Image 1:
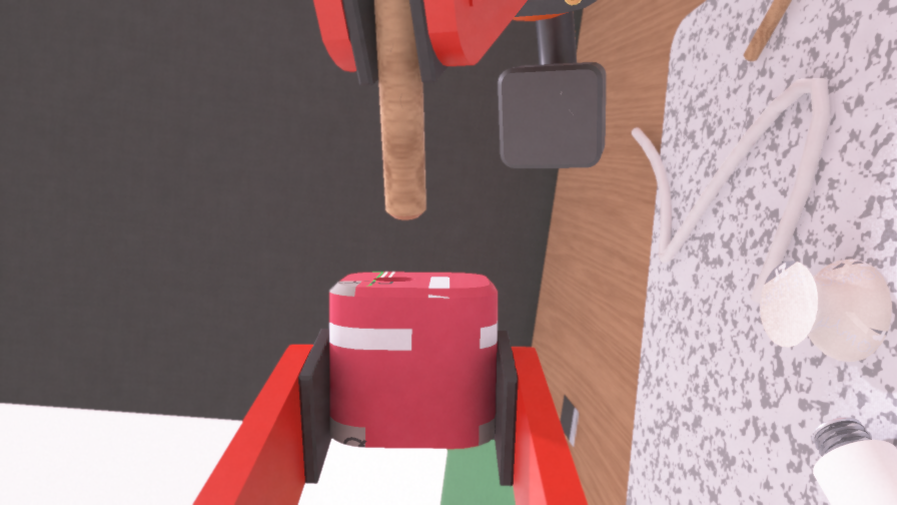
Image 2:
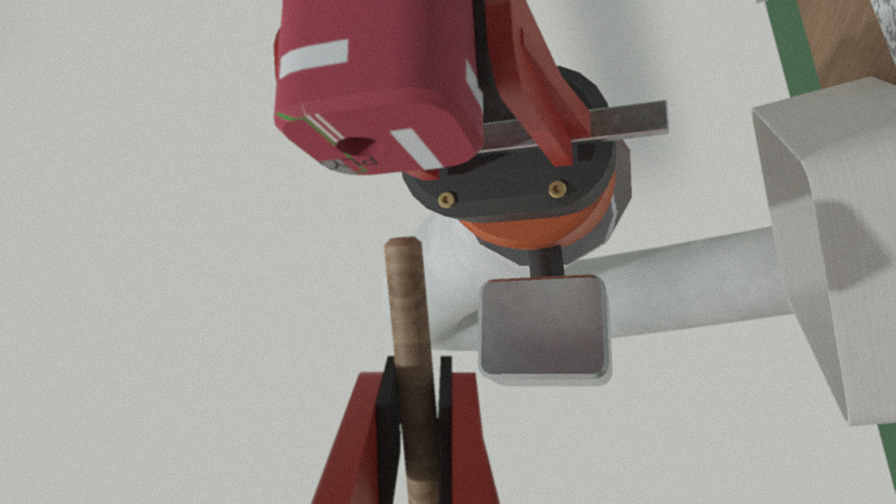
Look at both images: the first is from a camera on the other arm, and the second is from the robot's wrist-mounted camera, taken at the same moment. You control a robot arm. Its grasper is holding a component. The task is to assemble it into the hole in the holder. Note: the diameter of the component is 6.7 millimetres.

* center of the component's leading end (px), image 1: (406, 214)
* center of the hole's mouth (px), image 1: (394, 279)
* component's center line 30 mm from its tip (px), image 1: (398, 24)
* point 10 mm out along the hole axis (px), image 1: (394, 225)
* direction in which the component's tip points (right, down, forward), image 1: [0.01, 0.90, 0.43]
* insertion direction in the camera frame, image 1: [-0.01, 1.00, 0.07]
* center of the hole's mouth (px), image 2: (360, 147)
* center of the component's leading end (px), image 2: (402, 237)
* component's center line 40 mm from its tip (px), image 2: (422, 457)
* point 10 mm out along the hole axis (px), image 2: (357, 205)
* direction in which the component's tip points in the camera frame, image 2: [-0.08, -0.99, -0.11]
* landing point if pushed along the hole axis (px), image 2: (403, 171)
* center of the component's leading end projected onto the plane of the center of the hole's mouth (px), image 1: (405, 287)
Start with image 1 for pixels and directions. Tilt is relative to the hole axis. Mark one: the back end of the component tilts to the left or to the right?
left
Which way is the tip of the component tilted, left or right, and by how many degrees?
Right, 3 degrees
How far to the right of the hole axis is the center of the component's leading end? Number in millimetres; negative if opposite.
+2.0
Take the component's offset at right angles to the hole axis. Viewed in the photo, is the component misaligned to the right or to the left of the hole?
Right
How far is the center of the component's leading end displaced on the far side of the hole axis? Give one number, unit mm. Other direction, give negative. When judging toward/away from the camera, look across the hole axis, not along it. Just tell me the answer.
-12.3
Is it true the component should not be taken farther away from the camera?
No
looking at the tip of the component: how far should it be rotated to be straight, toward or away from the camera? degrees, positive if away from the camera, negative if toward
-21°
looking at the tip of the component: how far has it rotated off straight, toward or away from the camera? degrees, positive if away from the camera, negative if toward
+21°
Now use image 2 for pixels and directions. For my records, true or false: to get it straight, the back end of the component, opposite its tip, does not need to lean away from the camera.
True
